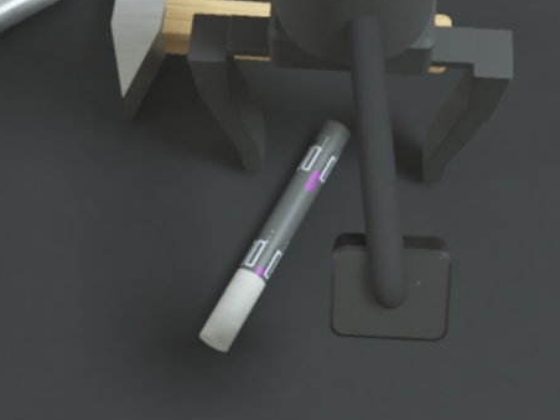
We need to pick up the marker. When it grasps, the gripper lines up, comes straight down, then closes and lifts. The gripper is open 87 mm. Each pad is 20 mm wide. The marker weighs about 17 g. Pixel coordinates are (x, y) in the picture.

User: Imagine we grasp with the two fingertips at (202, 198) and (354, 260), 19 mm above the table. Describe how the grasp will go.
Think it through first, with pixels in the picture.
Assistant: Way in: clear.
Between the pads: nothing. They close 2 mm short of it.
Answer: The fingers miss it, and close on air.
